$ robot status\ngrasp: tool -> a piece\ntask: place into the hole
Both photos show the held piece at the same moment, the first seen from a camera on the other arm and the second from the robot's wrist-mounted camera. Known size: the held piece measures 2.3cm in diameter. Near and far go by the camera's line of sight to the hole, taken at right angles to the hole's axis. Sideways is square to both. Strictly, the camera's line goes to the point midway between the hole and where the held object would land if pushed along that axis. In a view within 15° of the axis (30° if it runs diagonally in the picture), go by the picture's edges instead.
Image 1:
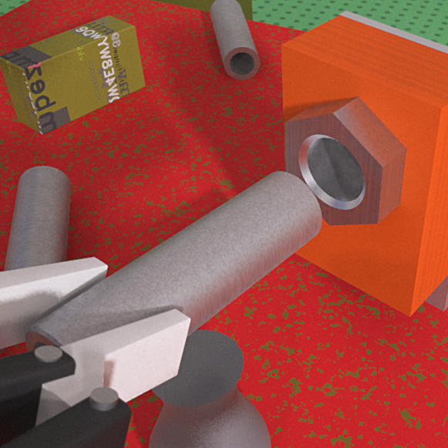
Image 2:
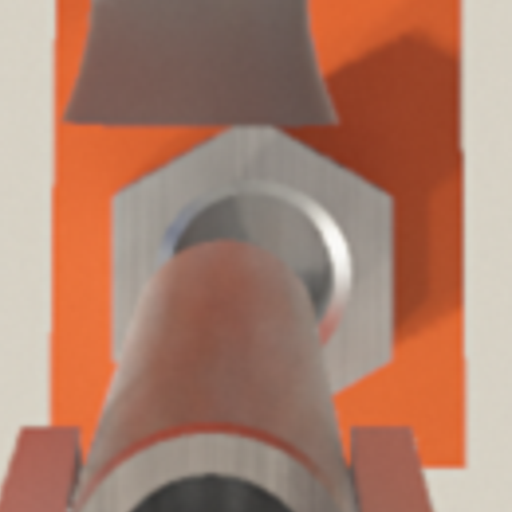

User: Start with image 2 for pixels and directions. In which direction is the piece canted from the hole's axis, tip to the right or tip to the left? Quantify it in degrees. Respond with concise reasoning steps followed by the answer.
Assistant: Tip at (224, 332)
50 mm back along its center line: (218, 455)
If it were straight, that would be at (223, 429)
The difference has a component of 5.4 px to the left
At about 10.79 px/mm, that's 5.4 / 10.79 = 0.5 mm
Its tail end leans asin(0.5 / 50) = 1° that way, so its tip points to the right
Answer: Right, 1°
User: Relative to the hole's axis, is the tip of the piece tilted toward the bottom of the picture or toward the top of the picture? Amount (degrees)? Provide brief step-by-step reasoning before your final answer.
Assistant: Tip at (224, 332)
50 mm back along its center line: (218, 455)
If it were straight, that would be at (223, 429)
The difference has a component of 25.7 px toward the bottom of the picture
At about 10.99 px/mm, that's 25.7 / 10.99 = 2.3 mm
Its tail end leans asin(2.3 / 50) = 3° that way, so its tip points toward the top of the picture
Answer: Up, 3°
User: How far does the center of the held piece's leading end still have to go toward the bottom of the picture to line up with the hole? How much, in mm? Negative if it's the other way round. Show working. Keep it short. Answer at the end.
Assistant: Tip at (224, 332), hole at (252, 278)
Gap along the axis ≈ 24.5 mm
Pushed straight in, it lands at (225, 301)
Its miss has a component of 23.2 px toward the bottom of the picture
Scale that way ≈ 7.18 px/mm
Offset = 23.2 / 7.18 = 3.2 mm
Answer: -3.2
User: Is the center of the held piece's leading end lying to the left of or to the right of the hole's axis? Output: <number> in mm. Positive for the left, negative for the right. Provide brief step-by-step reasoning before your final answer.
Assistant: Tip at (224, 332), hole at (252, 278)
Gap along the axis ≈ 24.5 mm
Pushed straight in, it lands at (225, 301)
Its miss has a component of 27.1 px to the left
Scale that way ≈ 7.11 px/mm
Offset = 27.1 / 7.11 = 3.8 mm
Answer: 3.8
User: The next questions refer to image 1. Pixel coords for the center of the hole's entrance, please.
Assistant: (331, 173)
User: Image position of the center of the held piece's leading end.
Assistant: (291, 206)
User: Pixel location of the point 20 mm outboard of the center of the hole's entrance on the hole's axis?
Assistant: (291, 202)
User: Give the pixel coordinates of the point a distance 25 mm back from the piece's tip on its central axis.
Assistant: (233, 247)
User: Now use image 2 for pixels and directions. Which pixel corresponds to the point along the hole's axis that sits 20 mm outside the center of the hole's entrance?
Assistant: (254, 300)
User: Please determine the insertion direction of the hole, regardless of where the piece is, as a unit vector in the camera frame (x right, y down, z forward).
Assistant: [-0.01, 0.09, 1.00]
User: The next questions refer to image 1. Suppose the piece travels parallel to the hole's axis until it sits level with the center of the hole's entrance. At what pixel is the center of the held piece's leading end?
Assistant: (340, 169)
